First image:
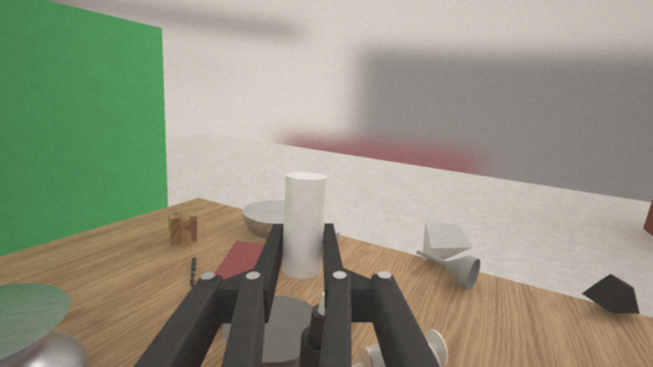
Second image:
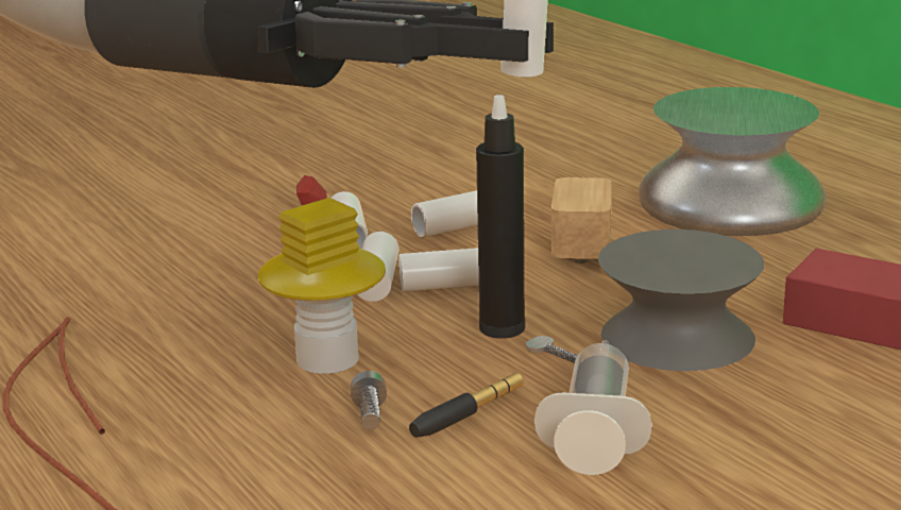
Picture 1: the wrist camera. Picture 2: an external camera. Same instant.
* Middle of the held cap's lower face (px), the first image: x=301, y=269
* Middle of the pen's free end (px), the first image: x=326, y=293
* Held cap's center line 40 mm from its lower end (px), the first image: x=305, y=187
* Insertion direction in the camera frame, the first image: [-0.08, 0.97, 0.24]
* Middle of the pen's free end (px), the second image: x=499, y=96
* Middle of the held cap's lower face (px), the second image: x=521, y=71
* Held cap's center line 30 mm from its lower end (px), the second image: x=525, y=4
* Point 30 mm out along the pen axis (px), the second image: x=498, y=29
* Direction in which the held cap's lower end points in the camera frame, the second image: [-0.04, 0.91, 0.40]
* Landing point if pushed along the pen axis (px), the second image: x=522, y=90
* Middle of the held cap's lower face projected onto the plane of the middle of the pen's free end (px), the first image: x=300, y=286

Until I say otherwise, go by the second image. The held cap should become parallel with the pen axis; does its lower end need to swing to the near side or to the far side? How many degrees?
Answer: Near side, 1°

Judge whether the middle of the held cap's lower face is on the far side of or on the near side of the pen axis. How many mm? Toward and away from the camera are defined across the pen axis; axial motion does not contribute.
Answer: Far side, 9 mm

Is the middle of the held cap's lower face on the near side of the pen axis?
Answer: No

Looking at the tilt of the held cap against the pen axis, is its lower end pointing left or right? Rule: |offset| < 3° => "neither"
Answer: Left

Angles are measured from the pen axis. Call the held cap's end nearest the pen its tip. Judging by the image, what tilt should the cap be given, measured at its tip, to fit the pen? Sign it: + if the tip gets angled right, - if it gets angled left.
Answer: 4°
